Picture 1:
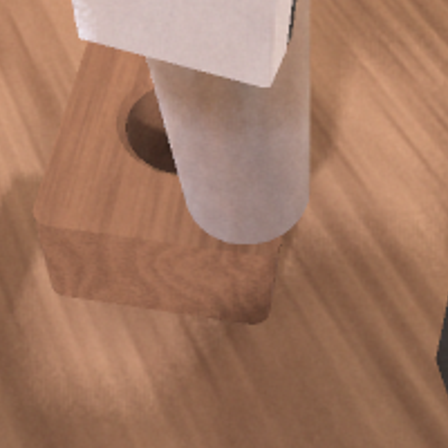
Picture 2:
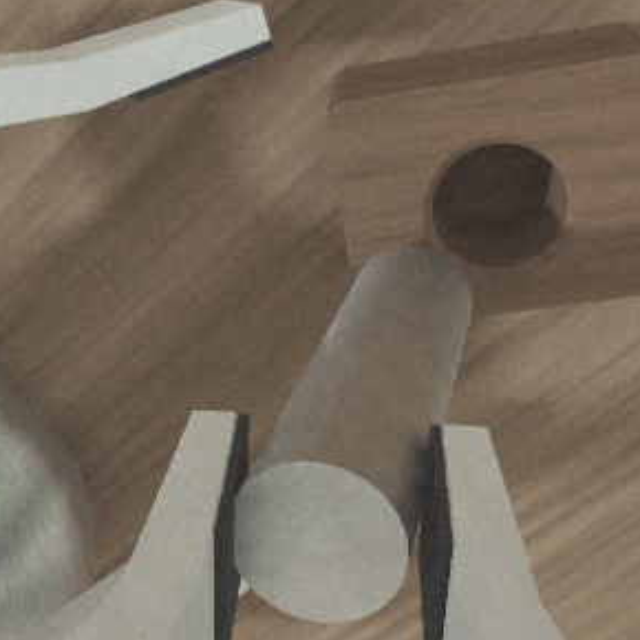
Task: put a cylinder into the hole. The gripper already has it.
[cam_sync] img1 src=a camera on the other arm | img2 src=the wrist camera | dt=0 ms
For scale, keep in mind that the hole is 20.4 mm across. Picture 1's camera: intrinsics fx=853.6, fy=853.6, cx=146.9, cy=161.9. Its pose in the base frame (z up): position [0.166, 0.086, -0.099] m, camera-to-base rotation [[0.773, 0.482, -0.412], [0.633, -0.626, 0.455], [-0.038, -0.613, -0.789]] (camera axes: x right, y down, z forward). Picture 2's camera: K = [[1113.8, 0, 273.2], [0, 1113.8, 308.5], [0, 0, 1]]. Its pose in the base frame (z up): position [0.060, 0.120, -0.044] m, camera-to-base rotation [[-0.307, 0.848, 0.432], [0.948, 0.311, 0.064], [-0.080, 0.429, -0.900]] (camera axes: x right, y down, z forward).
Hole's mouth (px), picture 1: (186, 120)
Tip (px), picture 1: (246, 187)
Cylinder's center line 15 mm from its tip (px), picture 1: (239, 134)
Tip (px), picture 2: (411, 302)
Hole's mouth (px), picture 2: (500, 210)
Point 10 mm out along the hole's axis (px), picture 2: (507, 234)
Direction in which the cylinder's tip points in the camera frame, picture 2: [0.25, -0.35, 0.90]
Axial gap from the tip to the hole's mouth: 4 mm
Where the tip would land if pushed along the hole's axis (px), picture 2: (410, 291)
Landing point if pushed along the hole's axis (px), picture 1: (245, 203)

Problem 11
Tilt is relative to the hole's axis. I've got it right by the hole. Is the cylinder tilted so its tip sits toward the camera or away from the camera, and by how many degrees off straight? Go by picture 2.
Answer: Tip away from the camera, 6.1°

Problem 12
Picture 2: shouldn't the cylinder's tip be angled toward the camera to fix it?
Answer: yes

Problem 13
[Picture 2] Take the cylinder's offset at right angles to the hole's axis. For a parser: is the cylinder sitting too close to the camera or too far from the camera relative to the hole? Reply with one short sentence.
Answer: It is too far from the camera.

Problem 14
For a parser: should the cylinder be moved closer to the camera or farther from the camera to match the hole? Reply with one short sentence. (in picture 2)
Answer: It should be moved closer to the camera.

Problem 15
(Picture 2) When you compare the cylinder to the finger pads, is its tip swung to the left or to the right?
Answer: Right

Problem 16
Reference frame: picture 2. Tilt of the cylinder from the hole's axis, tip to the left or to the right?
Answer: Right

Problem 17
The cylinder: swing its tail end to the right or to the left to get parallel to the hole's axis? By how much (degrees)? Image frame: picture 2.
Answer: 8.8 deg right

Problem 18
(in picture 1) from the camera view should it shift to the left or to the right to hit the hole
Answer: to the left

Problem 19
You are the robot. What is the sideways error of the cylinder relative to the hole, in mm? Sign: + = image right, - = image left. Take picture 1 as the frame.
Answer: +10 mm
